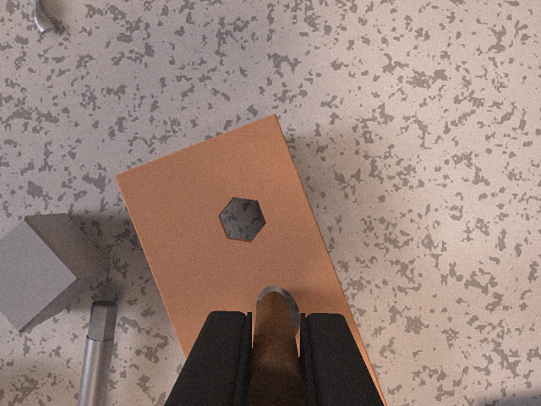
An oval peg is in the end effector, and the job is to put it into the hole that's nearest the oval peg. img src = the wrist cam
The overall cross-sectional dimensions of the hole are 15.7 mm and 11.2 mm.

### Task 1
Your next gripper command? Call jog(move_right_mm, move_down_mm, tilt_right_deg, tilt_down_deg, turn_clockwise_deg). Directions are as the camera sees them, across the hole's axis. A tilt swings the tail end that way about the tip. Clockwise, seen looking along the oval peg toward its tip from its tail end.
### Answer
jog(1.3, -0.5, 0, 0, -22)
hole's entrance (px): (278, 313)
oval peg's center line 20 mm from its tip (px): (274, 340)
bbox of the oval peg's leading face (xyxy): [256, 291, 290, 342]
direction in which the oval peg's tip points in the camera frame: [0.00, -0.01, 1.00]
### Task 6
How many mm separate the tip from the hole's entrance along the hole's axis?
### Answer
Hard to tell when looking along the axis: about 0 to 9 mm. A look from the side would help.
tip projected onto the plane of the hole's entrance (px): (273, 315)
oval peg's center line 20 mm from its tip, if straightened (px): (274, 340)
